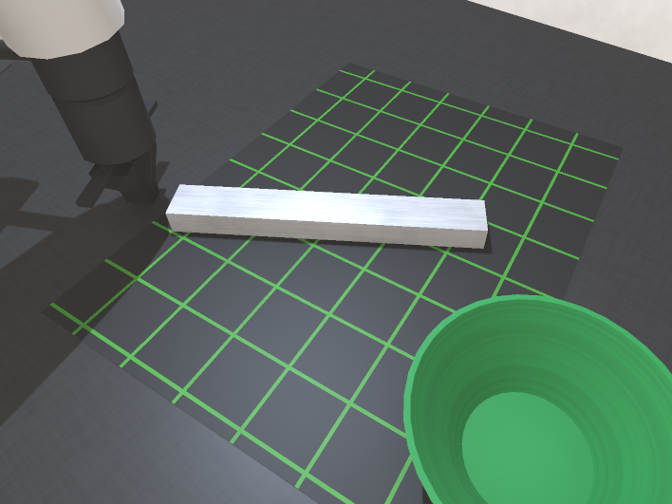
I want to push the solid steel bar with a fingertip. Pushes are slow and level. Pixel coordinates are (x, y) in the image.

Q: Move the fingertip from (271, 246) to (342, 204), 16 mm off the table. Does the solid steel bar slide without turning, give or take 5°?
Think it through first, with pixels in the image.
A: In the image, it goes mostly right.
The center of mass is at (328, 215). Projected to the push's height, it's at (327, 210).
The push's line passes through the center of mass.
Pushing right, through the center of mass, slides it with almost no turn.
Answer: Yes
